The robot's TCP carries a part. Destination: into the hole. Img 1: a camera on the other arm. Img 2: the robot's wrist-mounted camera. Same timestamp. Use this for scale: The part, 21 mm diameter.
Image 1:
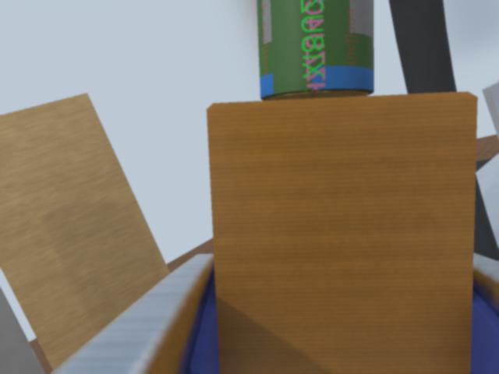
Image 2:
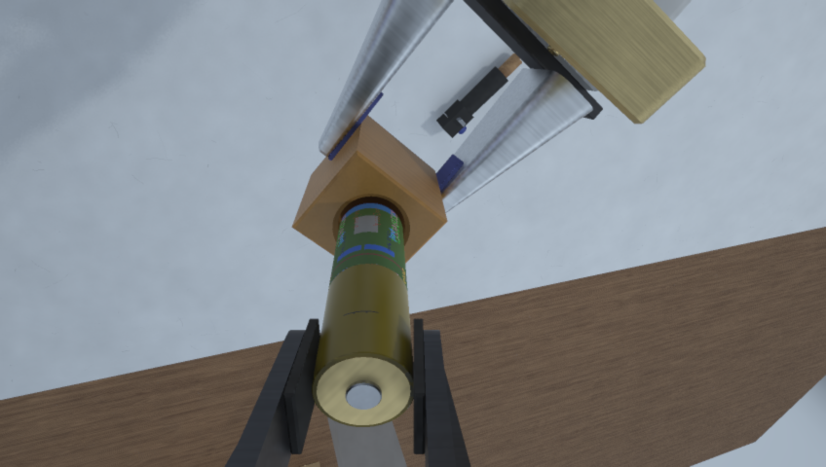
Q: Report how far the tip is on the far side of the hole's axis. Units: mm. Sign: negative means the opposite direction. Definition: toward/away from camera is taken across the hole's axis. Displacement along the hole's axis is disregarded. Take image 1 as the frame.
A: 0
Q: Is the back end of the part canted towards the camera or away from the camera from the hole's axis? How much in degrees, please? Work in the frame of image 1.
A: 0 deg
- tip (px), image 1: (315, 98)
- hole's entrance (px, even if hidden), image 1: (315, 107)
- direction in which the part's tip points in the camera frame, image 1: [0.04, 0.99, 0.12]
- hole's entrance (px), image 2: (371, 229)
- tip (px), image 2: (371, 231)
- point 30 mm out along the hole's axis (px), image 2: (368, 279)
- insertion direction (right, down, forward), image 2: [-0.05, -0.47, 0.88]
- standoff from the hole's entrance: 2 mm
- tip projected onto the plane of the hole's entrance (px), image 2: (371, 229)
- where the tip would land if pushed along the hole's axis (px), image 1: (316, 107)
